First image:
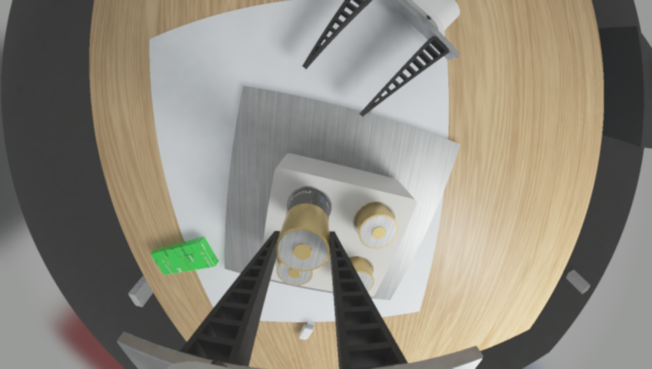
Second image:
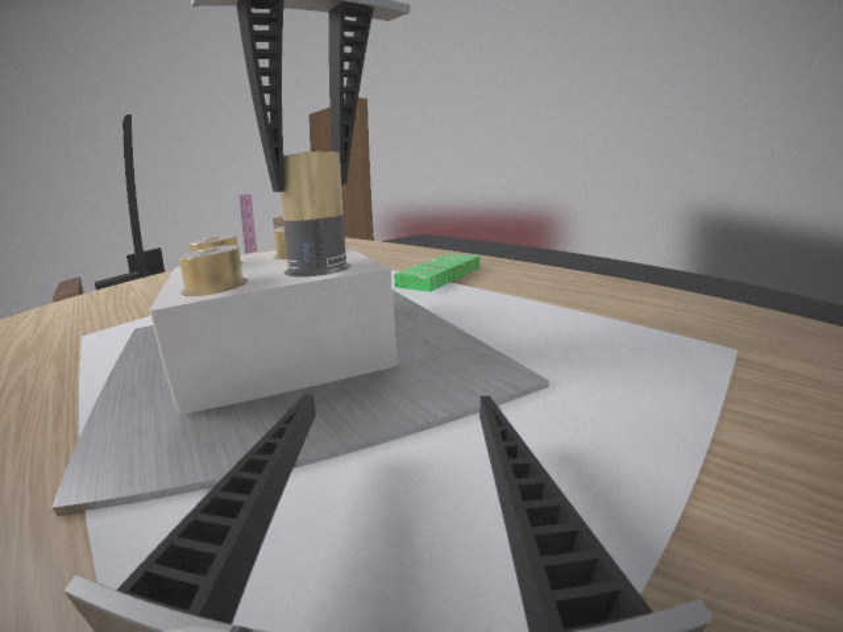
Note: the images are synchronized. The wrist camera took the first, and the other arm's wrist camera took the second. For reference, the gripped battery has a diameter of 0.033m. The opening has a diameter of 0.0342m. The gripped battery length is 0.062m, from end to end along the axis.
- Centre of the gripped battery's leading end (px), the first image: (308, 208)
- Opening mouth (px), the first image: (309, 207)
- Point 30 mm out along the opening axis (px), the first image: (306, 224)
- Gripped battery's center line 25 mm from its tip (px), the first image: (306, 222)
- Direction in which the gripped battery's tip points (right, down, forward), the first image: [0.00, -0.33, 0.94]
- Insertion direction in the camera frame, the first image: [0.00, -0.33, 0.94]
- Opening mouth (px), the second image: (317, 268)
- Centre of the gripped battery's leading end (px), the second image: (317, 264)
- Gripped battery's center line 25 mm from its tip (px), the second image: (313, 220)
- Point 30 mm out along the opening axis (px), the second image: (312, 214)
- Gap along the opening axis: 2 mm
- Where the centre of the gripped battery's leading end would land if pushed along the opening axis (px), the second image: (317, 268)
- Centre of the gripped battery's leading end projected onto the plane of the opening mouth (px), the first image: (309, 207)
